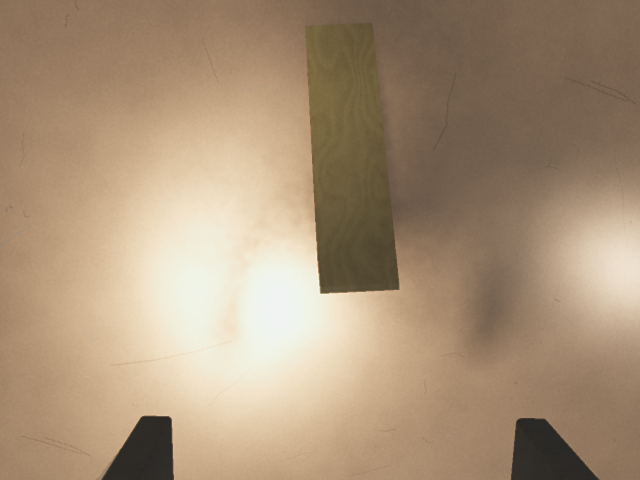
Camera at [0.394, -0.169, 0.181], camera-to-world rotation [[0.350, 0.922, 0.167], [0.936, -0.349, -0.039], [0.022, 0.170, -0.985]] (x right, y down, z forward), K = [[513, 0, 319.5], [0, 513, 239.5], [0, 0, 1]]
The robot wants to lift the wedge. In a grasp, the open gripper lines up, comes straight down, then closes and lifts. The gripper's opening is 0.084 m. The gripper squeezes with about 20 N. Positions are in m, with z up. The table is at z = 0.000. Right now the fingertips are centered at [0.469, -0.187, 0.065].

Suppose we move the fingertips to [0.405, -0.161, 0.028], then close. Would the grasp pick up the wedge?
Yes.
